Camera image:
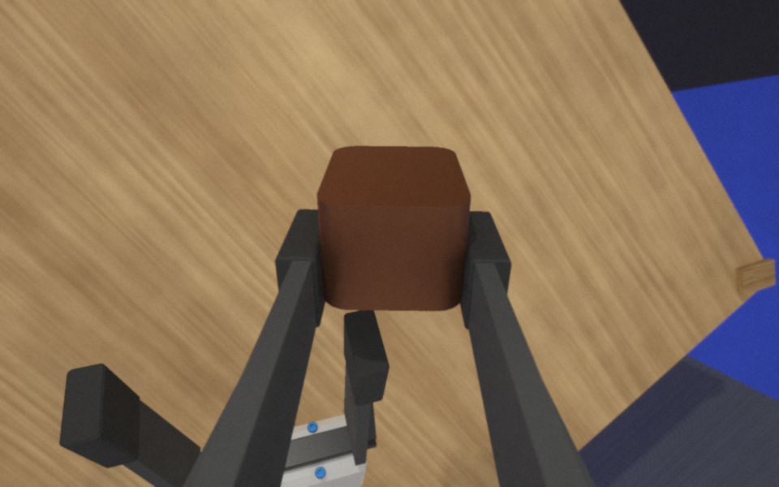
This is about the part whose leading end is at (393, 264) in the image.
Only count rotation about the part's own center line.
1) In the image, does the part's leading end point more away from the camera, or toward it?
away
